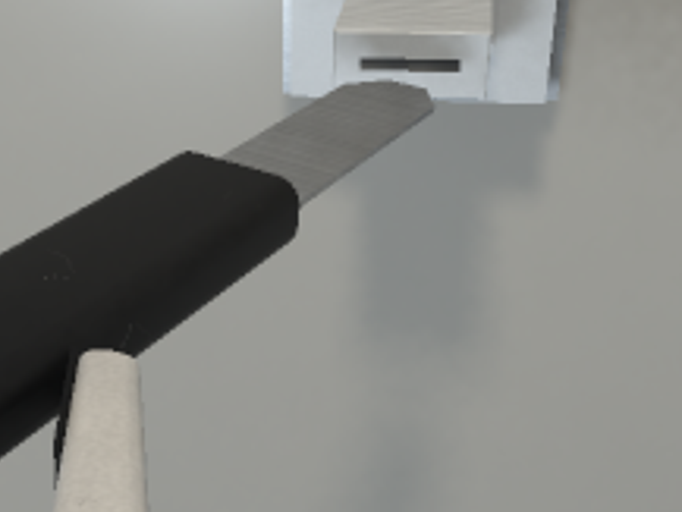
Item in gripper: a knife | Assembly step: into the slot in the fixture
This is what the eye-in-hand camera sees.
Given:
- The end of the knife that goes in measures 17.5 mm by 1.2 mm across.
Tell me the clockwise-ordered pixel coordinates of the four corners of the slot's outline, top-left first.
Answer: (359, 57), (461, 60), (460, 72), (359, 70)
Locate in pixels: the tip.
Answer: (406, 85)
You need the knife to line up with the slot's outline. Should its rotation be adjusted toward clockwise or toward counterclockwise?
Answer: It should be adjusted toward counterclockwise.
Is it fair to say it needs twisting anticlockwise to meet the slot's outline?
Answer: Yes
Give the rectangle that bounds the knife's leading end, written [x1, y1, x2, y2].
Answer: [387, 79, 426, 91]
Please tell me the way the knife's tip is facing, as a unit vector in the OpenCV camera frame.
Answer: [0.54, -0.42, 0.73]
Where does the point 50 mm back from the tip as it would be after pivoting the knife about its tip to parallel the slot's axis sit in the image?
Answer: (386, 195)
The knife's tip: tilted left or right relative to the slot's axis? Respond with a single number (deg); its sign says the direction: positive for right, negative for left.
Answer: 21
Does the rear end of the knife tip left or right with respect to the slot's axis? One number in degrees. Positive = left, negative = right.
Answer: 21
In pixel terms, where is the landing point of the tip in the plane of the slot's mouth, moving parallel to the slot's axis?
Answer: (410, 66)
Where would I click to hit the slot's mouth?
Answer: (409, 65)
